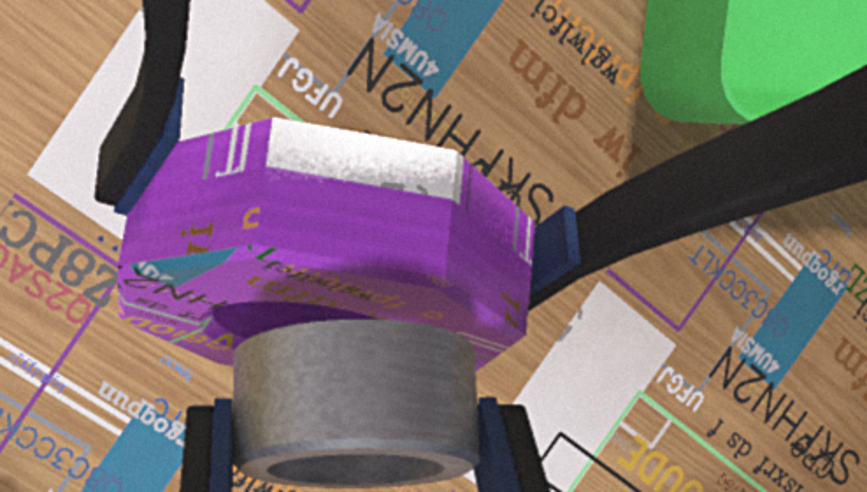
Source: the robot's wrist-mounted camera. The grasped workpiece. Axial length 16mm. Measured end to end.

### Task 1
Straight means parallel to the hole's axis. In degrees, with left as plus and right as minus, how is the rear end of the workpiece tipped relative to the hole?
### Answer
-7°
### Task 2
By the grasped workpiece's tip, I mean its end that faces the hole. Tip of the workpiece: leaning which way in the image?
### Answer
Left
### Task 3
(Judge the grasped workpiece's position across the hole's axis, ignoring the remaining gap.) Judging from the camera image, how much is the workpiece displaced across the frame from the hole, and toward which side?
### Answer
7.0 mm toward the right
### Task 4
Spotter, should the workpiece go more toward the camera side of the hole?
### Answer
No
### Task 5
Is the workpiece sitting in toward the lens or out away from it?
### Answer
in
